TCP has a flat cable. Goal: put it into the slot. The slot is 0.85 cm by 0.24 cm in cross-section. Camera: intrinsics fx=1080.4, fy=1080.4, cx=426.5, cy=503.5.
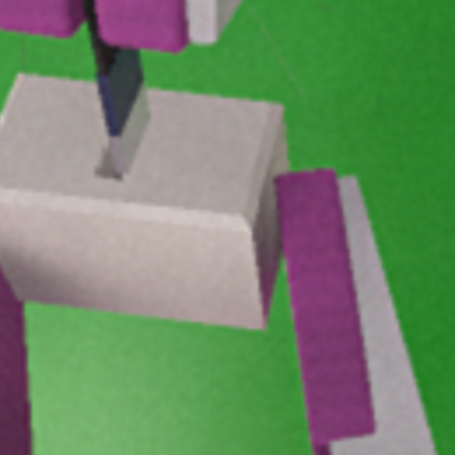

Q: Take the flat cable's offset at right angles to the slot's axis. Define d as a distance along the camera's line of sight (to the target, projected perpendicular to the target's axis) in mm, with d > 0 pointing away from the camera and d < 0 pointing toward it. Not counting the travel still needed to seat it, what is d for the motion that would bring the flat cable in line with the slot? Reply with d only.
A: 9
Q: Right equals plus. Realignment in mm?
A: -1 mm
